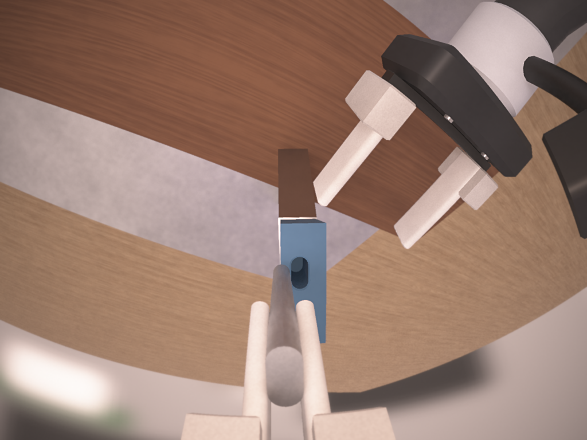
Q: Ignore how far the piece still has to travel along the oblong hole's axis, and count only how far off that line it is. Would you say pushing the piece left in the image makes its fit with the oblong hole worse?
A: Yes
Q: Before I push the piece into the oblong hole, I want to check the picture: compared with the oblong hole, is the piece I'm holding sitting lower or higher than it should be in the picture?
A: lower
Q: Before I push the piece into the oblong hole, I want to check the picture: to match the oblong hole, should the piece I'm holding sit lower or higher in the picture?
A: higher
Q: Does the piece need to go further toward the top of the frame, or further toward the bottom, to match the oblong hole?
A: Further toward the top
